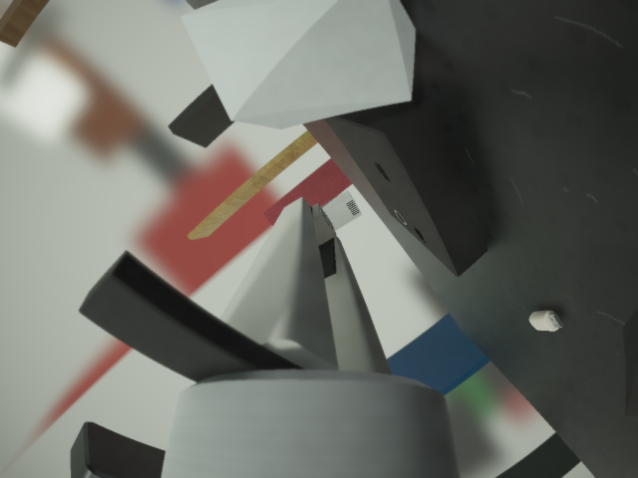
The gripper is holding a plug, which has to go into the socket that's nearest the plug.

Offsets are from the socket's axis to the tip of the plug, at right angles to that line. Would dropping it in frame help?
No

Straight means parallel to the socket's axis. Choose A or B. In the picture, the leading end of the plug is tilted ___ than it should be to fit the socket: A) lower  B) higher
A

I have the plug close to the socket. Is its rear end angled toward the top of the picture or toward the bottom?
Top

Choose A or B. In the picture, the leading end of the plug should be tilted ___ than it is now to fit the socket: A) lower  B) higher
B
